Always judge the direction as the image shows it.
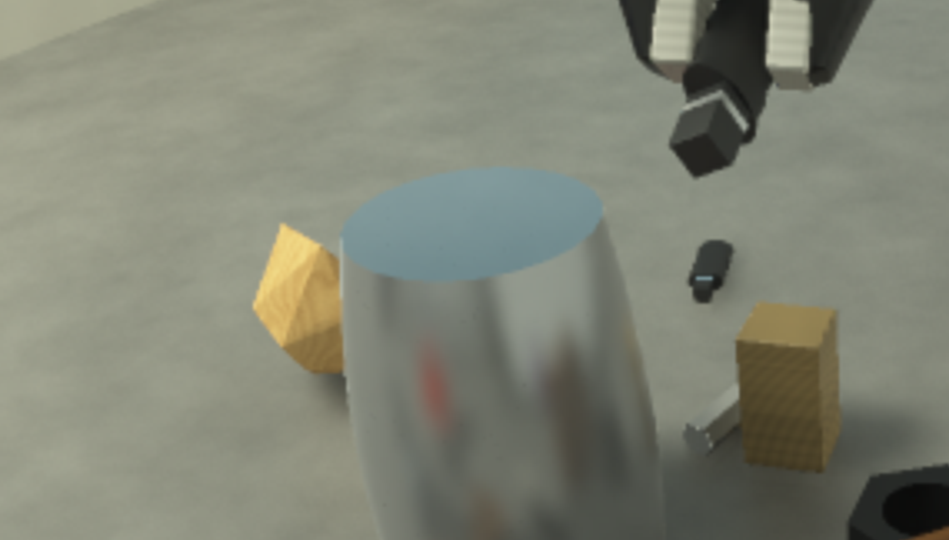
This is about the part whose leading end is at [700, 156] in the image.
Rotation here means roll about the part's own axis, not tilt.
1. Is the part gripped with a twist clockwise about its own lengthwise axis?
no

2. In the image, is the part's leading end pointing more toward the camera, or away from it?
toward
